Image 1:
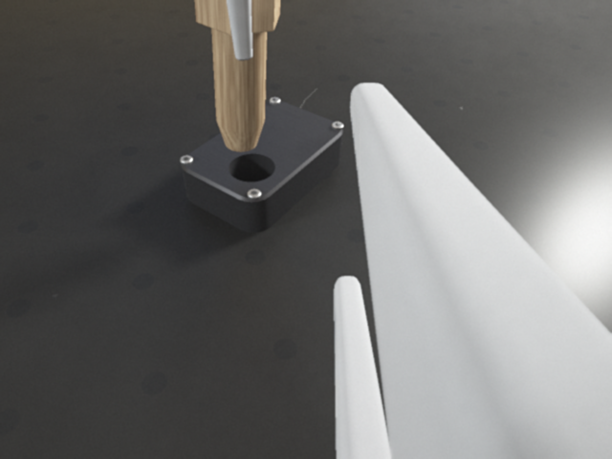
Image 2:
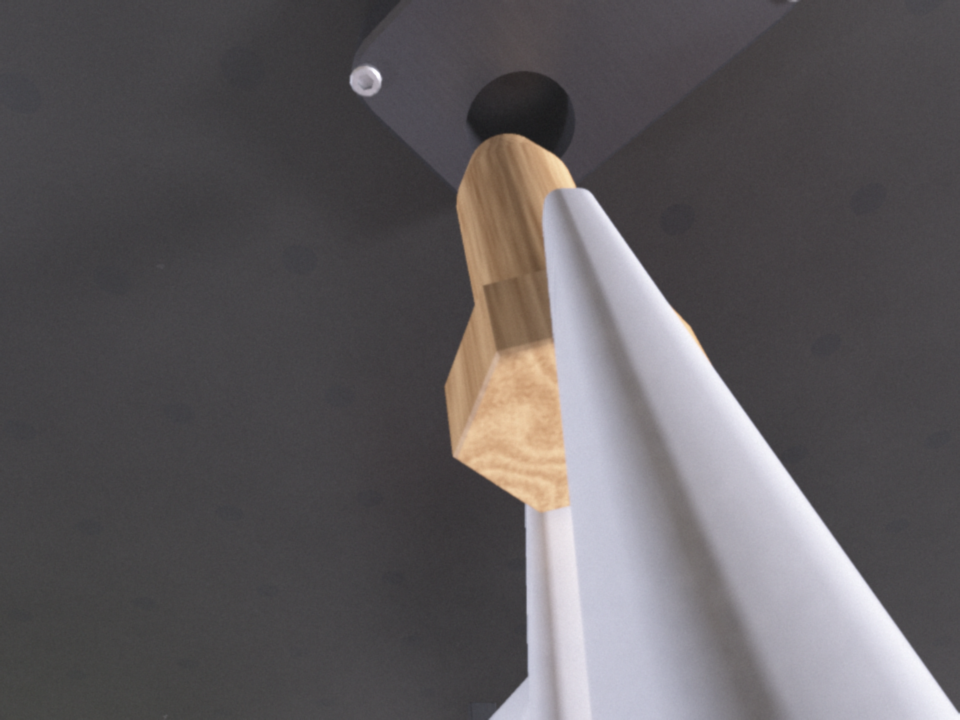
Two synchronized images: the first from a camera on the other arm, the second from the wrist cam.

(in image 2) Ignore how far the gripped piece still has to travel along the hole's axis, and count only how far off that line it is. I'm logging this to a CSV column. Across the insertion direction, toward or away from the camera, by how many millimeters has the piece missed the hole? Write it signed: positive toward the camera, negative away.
-0.7

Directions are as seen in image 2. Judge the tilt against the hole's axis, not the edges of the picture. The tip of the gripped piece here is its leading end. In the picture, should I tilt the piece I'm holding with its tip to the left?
No

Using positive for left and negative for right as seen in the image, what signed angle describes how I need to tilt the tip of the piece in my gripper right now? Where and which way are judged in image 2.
-3°

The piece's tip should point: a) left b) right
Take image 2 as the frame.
b

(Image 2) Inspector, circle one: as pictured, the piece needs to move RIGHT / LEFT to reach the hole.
Right

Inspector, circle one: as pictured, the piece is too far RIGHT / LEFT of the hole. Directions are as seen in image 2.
Left
